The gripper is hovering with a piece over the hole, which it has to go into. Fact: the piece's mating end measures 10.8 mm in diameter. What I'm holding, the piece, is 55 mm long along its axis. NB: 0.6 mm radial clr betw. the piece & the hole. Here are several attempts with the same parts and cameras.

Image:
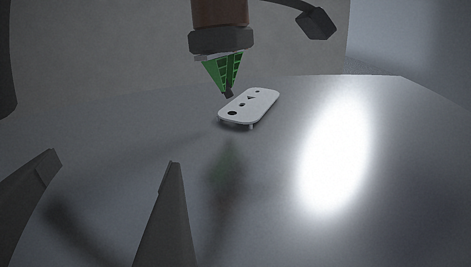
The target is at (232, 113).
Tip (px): (230, 96)
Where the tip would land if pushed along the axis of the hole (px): (230, 113)

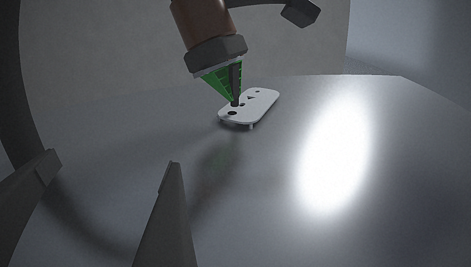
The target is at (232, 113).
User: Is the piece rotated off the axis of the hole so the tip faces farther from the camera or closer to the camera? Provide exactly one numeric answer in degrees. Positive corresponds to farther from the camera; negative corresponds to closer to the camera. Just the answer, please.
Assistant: 2
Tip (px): (234, 105)
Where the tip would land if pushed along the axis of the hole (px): (234, 112)

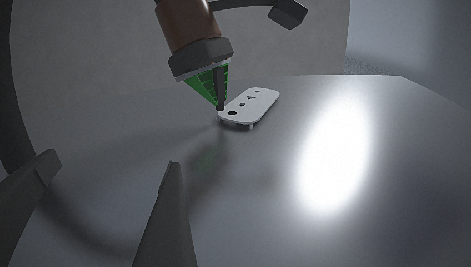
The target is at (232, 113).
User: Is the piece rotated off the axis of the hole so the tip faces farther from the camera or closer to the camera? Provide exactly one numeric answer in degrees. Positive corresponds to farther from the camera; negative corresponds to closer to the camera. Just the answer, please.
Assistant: 2
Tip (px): (220, 109)
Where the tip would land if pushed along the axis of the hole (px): (220, 114)

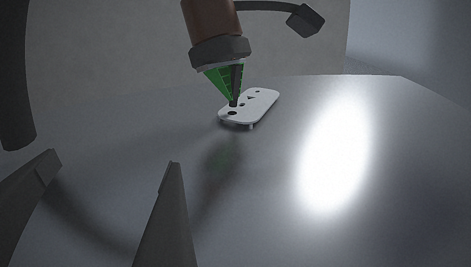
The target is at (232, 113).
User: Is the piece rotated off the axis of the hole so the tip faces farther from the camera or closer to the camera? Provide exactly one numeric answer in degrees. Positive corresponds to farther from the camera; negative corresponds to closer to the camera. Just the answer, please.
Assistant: -4
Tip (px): (232, 106)
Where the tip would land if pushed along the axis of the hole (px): (232, 112)

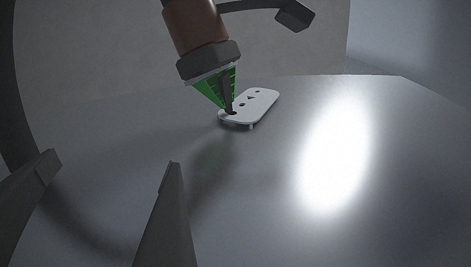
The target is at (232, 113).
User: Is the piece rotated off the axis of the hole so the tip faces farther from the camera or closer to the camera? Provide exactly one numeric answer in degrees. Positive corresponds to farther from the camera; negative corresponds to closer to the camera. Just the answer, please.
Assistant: 14
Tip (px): (228, 110)
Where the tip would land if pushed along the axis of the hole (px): (228, 112)

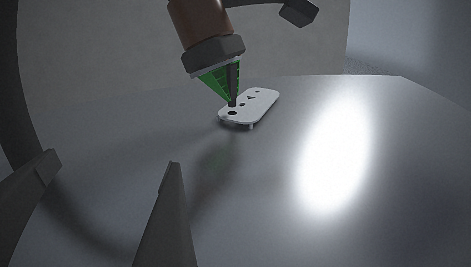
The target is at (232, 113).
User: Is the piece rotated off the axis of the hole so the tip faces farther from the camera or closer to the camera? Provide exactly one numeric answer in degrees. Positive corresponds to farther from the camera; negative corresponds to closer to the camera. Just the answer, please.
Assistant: 0
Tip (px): (232, 105)
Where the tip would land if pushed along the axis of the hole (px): (232, 113)

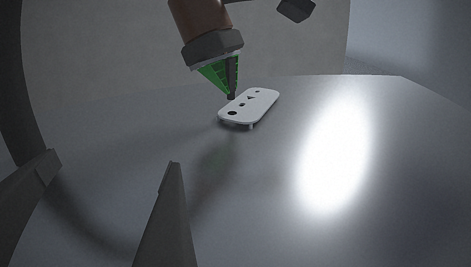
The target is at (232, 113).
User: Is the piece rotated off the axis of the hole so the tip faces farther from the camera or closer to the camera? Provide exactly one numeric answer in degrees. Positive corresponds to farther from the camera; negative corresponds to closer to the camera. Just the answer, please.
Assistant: 0
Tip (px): (230, 98)
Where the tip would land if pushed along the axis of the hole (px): (231, 110)

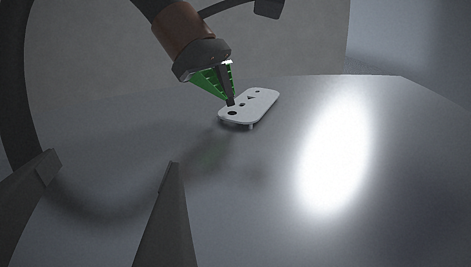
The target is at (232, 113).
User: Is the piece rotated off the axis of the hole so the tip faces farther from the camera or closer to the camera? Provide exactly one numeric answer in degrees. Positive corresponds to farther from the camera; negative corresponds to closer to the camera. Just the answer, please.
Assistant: -13
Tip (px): (231, 105)
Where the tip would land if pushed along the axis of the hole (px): (231, 113)
